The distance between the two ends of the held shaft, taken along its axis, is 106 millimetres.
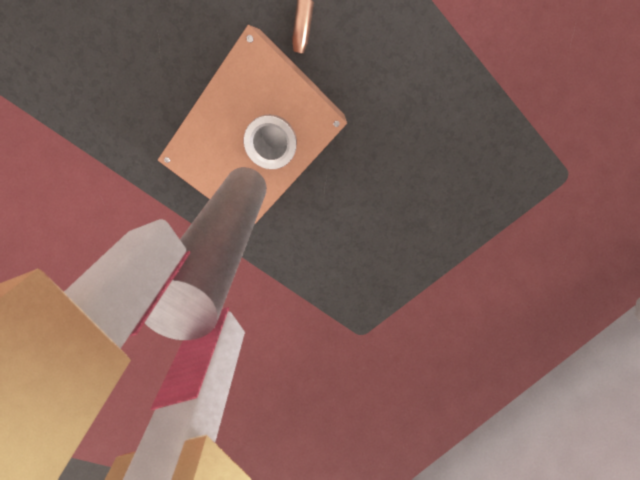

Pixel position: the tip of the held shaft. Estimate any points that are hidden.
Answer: [246, 187]

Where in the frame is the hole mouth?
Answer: [269, 143]

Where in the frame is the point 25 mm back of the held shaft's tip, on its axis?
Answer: [236, 204]

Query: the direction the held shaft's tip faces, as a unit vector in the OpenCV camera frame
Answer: [0.00, -0.50, 0.87]

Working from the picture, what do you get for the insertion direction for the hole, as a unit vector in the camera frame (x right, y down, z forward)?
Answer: [0.02, -0.49, 0.87]

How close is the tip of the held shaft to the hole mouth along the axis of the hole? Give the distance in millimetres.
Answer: Can't tell exactly at this size: roughly 42 to 68 mm. A closer look would help.

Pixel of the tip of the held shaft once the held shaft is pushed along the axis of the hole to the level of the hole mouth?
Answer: [264, 157]

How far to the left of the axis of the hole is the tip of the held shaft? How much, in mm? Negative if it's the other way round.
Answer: 5

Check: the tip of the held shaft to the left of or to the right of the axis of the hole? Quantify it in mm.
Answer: Left, 5 mm

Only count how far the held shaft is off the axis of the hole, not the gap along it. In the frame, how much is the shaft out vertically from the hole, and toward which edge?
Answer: 10 mm, toward the bottom edge

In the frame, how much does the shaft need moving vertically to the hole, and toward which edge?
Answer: 10 mm, toward the top edge
